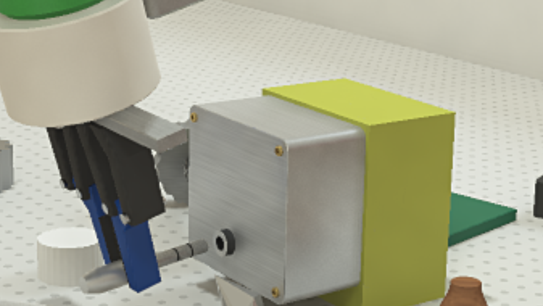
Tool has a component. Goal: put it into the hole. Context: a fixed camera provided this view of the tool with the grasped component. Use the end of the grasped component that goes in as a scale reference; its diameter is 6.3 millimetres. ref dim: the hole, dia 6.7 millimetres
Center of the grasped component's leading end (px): (205, 244)
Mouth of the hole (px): (220, 243)
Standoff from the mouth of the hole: 7.3 mm
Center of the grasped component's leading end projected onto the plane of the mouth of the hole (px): (219, 241)
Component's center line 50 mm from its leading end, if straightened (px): (103, 265)
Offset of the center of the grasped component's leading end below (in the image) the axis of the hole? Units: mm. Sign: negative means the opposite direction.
-0.7
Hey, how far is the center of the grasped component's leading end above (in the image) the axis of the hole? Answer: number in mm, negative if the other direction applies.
0.7
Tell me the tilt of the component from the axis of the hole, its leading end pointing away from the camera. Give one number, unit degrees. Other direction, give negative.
3.4
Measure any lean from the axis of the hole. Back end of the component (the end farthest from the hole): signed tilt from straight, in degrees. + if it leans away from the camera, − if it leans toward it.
-3.4°
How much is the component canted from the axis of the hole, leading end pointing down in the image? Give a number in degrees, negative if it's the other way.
-5.9
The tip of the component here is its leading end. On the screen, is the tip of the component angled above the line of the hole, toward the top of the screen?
Yes
